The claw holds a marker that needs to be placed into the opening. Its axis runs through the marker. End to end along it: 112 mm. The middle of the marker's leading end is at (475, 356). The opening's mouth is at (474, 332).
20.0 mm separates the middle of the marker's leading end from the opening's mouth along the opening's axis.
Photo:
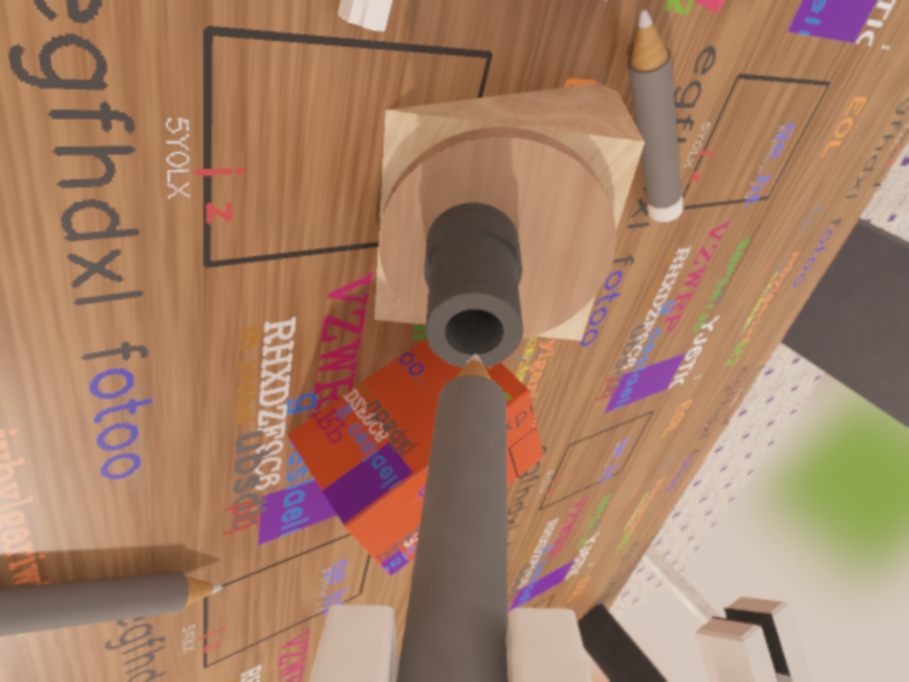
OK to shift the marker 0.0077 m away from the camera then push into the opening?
Not yet. Swing the marker's back end 3 deg right and 9 deg away from the camera, pivoting on its leading end. Then make that move, and slide it straight in.
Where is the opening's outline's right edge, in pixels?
(504, 332)
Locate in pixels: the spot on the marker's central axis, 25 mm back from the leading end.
(471, 413)
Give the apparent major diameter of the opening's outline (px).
59
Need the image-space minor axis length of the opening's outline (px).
46
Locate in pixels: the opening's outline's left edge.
(444, 333)
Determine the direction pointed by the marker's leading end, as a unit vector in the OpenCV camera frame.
[0.07, -0.52, 0.85]
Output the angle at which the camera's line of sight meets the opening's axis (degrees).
39
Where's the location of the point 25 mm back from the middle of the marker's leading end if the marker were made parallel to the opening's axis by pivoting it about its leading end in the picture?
(476, 425)
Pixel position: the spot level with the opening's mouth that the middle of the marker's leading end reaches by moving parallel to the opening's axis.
(474, 311)
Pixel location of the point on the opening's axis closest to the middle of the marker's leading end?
(475, 378)
